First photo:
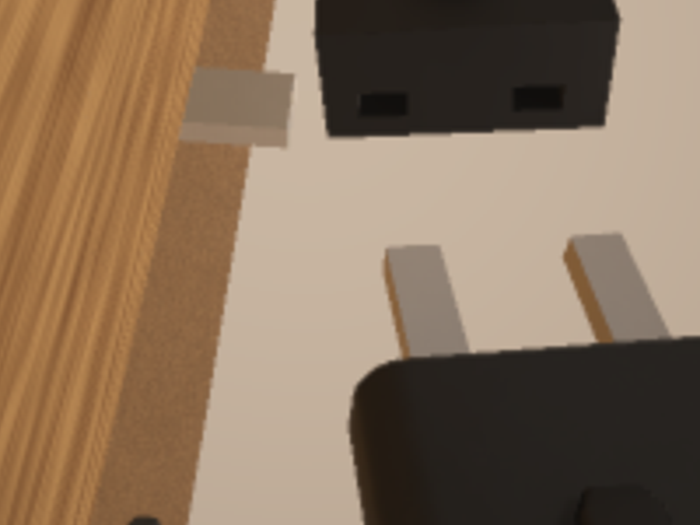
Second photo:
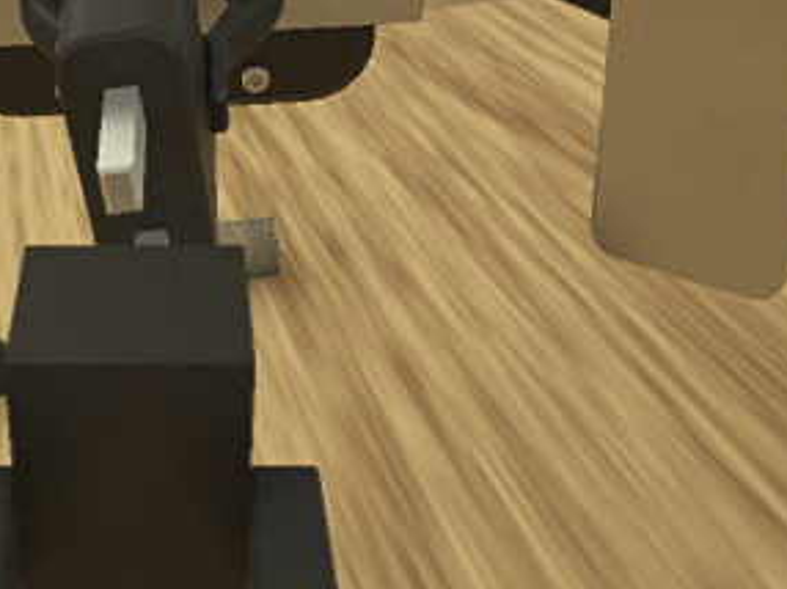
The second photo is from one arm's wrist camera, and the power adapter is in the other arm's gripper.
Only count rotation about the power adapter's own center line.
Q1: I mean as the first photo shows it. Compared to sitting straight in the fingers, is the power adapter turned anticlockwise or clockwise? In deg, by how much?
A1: clockwise, 5°
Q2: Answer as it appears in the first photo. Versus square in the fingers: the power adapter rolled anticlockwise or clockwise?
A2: clockwise
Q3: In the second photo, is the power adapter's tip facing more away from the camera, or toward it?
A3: toward
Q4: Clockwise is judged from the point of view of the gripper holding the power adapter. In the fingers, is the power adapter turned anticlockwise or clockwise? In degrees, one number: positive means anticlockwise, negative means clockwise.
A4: -5
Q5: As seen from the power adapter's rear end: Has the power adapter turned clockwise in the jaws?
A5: yes
